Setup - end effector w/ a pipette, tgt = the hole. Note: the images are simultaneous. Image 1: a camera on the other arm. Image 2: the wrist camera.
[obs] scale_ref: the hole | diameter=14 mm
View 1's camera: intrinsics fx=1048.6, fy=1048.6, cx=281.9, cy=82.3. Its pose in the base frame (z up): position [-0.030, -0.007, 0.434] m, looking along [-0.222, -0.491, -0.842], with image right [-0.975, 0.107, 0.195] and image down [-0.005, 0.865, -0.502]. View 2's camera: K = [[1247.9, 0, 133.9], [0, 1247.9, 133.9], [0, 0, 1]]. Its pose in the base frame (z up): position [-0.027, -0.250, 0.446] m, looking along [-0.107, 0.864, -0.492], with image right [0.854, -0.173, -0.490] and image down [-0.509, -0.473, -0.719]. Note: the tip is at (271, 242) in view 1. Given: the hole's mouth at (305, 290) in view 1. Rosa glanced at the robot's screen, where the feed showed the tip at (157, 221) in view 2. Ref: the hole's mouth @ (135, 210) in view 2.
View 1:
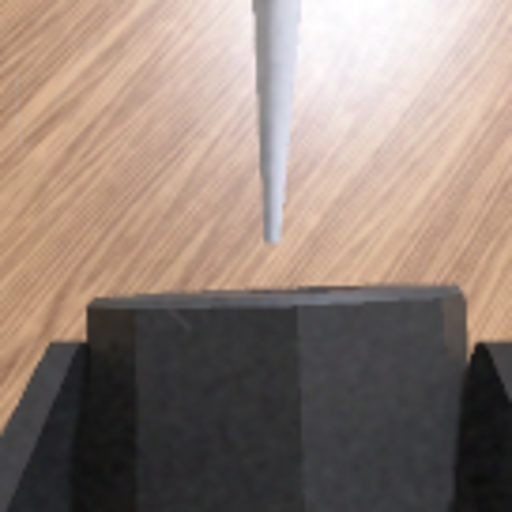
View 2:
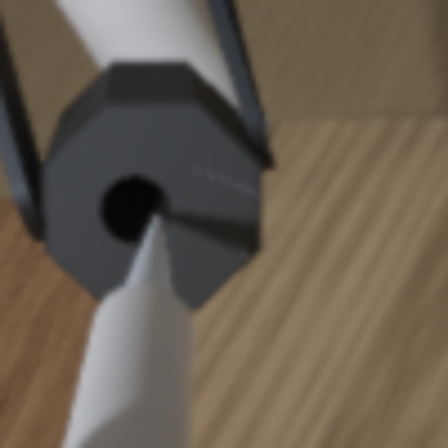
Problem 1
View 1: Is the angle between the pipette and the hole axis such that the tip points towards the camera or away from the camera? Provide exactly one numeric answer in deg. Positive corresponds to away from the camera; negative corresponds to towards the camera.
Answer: -1
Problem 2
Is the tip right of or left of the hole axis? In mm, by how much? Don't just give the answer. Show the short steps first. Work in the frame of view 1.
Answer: Tip at (271, 242), hole at (305, 290)
Gap along the axis ≈ 5.9 mm
Pushed straight in, it lands at (273, 291)
Its miss has a component of 32.3 px left
Scale that way ≈ 8.22 px/mm
Offset = 32.3 / 8.22 = 3.9 mm
=> Left, 3.9 mm
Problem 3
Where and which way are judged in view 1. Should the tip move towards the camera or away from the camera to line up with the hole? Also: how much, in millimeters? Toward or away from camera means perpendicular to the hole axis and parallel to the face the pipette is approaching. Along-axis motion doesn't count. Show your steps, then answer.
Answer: View 1: tip at (271, 242), hole at (305, 290)
View 2: tip at (157, 221), hole at (135, 210)
Let g be the gap along the axis, d the offset away from view 1's camera, and s the offset to the right in view 1
s ≈ -3.9 mm
In view 1 it looks 5.9 mm out along the axis: 1.0 g + 0.02 d = 5.9
In view 2 it looks 2.0 mm out along the axis: 0.26 g + 0.91 d + 0.32 s = 2.0
Solving: g = 5.9 mm, d = 1.9 mm
=> Towards, 1.9 mm
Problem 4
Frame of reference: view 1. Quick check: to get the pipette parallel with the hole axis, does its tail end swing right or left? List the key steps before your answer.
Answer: Tip at (271, 242)
20 mm back along its center line: (275, 83)
If it were straight, that would be at (266, 83)
The difference has a component of 8.9 px right
At about 7.88 px/mm, that's 8.9 / 7.88 = 1.1 mm
Its tail end leans asin(1.1 / 20) = 3° that way, so its tip points left
=> Left
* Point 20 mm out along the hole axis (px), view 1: (299, 126)
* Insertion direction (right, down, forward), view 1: [0.03, 0.98, -0.17]
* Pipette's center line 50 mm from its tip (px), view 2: (145, 317)
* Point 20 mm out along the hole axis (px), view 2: (134, 239)
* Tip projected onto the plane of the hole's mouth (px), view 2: (157, 213)
